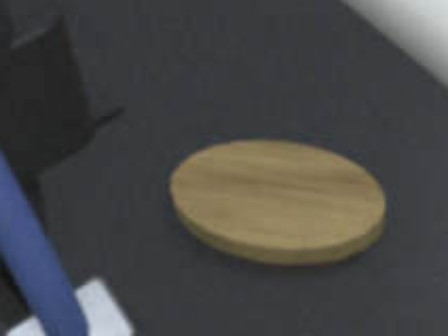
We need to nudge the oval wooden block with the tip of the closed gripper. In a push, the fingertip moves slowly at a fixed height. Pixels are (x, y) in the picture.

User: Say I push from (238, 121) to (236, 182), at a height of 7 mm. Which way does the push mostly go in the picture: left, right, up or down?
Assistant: down

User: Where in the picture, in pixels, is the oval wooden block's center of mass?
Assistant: (278, 201)

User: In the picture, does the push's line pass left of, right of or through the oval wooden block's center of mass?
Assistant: Left of it

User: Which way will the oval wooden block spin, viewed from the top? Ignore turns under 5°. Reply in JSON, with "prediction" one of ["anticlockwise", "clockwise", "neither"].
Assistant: {"prediction": "anticlockwise"}
